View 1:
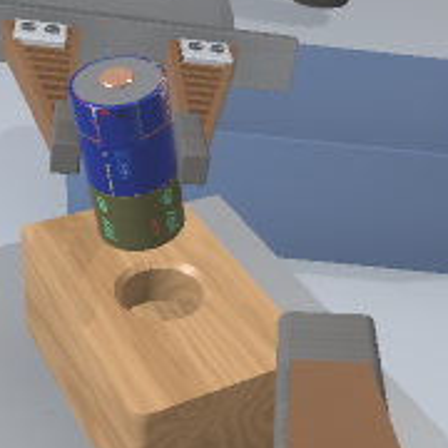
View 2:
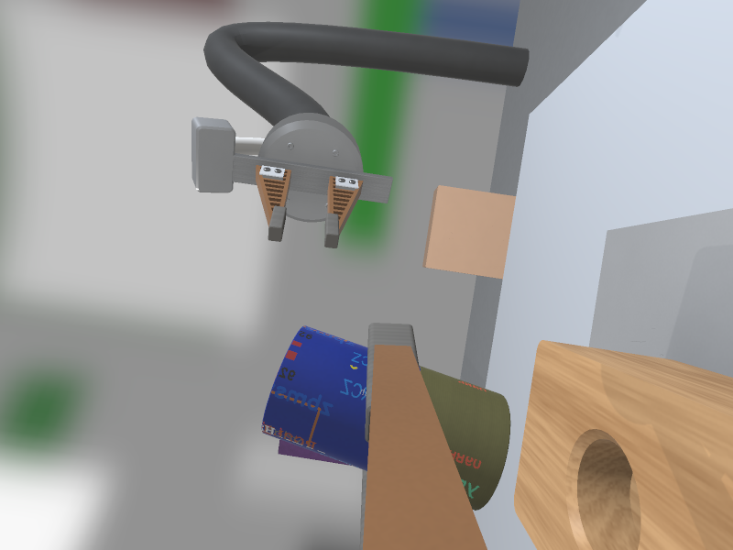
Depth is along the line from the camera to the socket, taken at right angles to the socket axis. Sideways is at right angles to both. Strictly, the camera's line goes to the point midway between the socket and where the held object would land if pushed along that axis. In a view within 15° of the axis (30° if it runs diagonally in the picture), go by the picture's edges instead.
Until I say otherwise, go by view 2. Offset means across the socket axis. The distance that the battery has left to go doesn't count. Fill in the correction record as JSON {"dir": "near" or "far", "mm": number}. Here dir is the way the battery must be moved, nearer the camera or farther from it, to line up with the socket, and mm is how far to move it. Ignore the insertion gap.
{"dir": "far", "mm": 4}
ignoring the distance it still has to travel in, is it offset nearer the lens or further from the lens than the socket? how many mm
nearer the lens, 4 mm
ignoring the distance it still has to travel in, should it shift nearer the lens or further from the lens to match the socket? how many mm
further from the lens, 4 mm
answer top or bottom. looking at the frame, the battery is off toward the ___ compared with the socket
top
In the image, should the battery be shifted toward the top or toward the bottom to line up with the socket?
Toward the bottom
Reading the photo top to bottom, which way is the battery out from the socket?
Toward the top
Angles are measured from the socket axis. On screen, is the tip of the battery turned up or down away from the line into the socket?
down
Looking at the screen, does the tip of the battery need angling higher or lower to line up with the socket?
Higher
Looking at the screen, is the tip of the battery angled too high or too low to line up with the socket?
Too low
